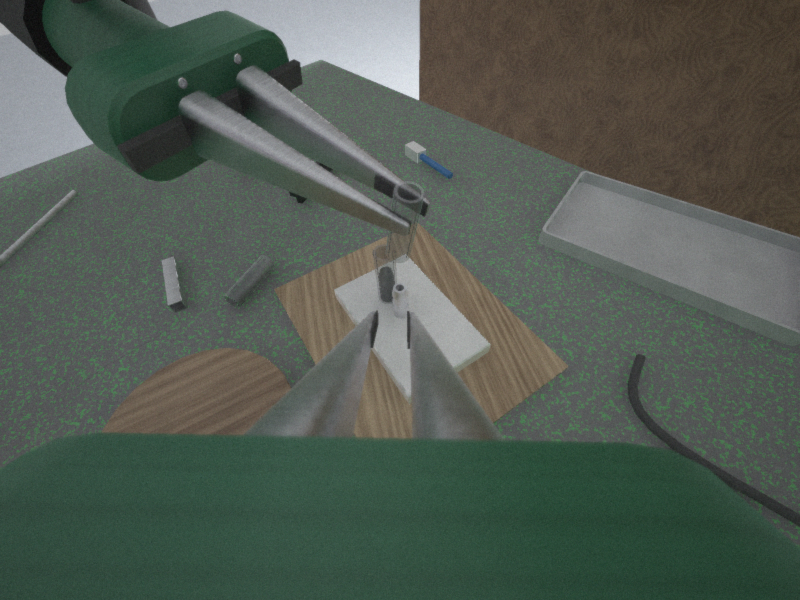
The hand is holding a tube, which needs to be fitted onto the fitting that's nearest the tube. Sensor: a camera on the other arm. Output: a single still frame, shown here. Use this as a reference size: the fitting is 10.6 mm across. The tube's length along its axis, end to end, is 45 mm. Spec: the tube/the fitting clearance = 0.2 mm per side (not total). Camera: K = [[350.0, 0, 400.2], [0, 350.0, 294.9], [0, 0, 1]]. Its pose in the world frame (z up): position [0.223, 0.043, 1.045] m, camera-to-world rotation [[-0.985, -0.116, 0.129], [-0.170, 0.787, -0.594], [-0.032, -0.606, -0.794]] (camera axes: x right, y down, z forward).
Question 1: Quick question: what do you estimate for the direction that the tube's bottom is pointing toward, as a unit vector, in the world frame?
[0.17, -0.07, -0.98]
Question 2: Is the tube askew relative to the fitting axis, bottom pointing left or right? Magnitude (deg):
Left, 9°
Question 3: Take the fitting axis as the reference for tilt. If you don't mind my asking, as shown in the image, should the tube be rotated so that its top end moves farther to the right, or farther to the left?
Its top end should move 9° farther to the left.
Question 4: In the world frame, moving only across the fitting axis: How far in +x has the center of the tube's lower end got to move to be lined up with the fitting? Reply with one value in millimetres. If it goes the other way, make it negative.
0.0
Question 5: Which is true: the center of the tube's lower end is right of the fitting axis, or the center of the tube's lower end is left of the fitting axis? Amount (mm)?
0.0 mm
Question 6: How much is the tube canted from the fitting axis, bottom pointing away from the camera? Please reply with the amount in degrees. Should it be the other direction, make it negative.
6
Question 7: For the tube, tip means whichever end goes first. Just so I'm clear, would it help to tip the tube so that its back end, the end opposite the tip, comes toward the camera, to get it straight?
No
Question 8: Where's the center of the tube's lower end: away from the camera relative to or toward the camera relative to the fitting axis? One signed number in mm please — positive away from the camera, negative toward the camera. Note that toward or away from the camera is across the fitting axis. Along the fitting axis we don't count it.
0.1
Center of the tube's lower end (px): (397, 253)
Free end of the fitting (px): (399, 287)
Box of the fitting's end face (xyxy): [393, 282, 406, 292]
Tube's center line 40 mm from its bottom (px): (407, 199)
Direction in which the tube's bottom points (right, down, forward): [-0.12, 0.52, 0.85]
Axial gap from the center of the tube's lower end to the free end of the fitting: 30.5 mm
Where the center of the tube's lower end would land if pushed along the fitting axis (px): (399, 287)
